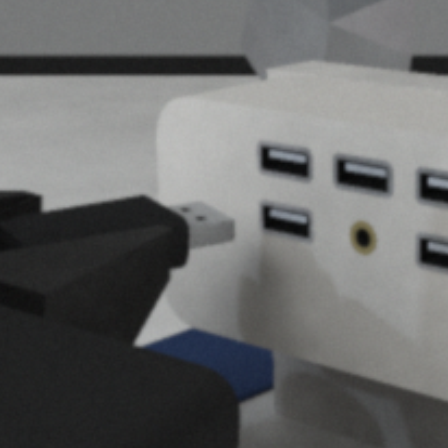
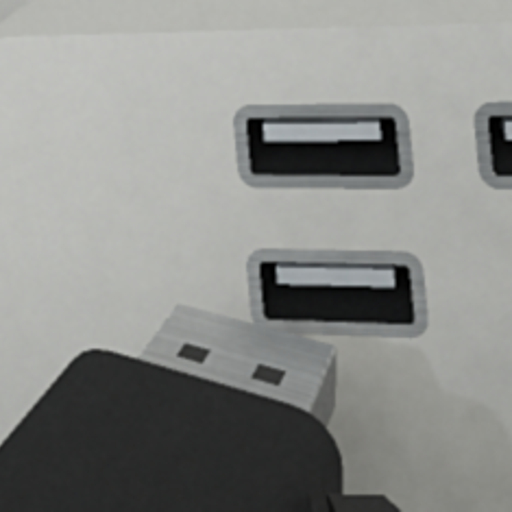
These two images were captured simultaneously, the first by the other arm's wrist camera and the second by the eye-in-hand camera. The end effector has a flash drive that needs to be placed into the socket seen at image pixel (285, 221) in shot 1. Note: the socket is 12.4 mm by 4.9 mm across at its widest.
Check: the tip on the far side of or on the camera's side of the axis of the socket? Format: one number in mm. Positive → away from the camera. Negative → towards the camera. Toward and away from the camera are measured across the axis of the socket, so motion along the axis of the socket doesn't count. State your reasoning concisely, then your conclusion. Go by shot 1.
Shot 1: tip at [217, 220], socket at [285, 221]
Shot 2: tip at [254, 353], socket at [335, 292]
Let g be the gap along the axis, d the offset away from shot 1's camera, and s the offset downward in shot 1
s ≈ -3.9 mm
In shot 1 it looks 12.4 mm out along the axis: 0.7 g + 0.71 d + 0.01 s = 12.4
In shot 2 it looks -5.5 mm across the axis (right is positive): -0.88 d + 0.48 s = -5.5
Solving: g = 13.6 mm, d = 4.1 mm
Final answer: +4.1
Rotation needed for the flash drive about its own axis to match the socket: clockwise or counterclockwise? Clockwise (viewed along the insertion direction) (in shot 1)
counterclockwise
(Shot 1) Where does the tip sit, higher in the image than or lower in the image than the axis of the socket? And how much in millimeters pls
higher, 3.9 mm
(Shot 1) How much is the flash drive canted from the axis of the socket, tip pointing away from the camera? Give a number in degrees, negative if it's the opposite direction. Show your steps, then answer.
If it were straight, the flash drive would be seen about 47° from end-on
It's seen about 57° from end-on
Its back end leans 57 - 47 = 10° away from the camera, so its tip points towards the camera
Final answer: -10
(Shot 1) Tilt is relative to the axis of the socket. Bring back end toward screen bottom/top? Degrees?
Toward screen bottom, 4°
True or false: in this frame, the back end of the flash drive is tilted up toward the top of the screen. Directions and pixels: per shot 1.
True
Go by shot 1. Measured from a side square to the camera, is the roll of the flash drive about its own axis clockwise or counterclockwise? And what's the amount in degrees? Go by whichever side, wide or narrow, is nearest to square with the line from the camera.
clockwise, 24°
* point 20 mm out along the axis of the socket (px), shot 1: [213, 242]
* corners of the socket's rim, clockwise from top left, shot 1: [262, 204], [309, 214], [309, 238], [262, 228]
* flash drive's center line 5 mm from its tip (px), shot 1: [195, 224]
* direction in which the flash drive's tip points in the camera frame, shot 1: [0.82, -0.14, 0.55]
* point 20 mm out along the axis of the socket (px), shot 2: [327, 444]
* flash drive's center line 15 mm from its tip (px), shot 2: [180, 484]
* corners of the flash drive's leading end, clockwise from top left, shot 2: [177, 301], [338, 344], [336, 408], [175, 361]
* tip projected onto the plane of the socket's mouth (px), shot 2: [270, 264]
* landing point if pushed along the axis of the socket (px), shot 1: [266, 206]
